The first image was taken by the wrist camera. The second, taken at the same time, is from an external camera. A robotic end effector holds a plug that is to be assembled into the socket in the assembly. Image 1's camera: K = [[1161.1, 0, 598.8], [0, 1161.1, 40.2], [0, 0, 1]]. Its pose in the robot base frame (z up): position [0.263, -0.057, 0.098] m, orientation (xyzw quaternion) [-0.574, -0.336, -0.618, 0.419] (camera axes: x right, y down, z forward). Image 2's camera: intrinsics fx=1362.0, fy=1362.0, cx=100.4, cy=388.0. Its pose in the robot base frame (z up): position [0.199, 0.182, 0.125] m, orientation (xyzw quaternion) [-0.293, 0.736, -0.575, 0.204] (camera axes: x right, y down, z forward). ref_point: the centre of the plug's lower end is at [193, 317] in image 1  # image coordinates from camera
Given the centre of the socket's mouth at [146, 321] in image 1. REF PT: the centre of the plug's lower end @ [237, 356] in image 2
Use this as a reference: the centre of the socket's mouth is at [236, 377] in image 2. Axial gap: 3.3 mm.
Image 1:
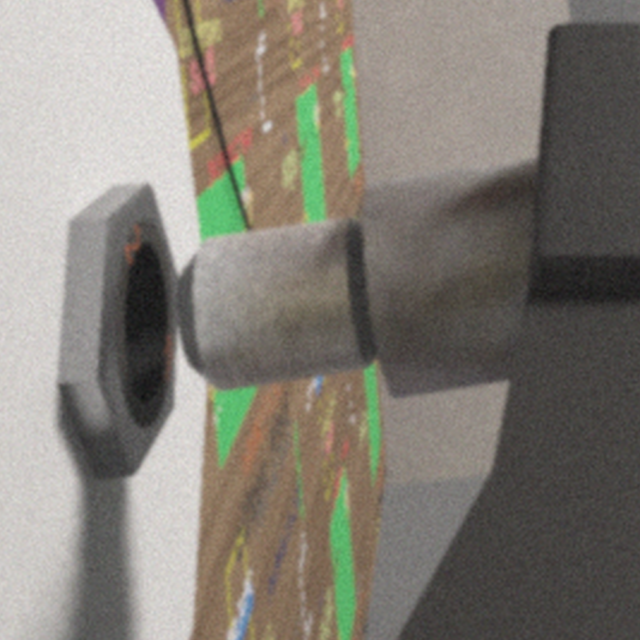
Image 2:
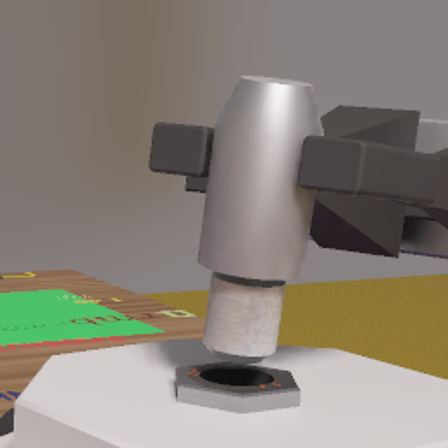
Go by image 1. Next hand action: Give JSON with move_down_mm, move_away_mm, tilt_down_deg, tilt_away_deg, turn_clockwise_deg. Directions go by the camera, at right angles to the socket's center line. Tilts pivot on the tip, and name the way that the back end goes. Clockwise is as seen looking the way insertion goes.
{"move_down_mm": 0.0, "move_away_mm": -0.1, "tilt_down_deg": 4, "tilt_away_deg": 3, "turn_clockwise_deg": 0}
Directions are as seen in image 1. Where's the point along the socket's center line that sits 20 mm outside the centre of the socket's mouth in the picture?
[421, 297]
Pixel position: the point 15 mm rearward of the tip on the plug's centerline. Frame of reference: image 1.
[397, 286]
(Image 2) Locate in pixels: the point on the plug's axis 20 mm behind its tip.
[255, 227]
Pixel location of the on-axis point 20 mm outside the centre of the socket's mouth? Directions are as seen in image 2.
[244, 248]
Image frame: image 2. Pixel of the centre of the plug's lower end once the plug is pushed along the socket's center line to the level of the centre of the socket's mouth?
[236, 377]
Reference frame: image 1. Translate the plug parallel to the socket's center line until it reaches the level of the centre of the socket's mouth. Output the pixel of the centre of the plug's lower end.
[147, 321]
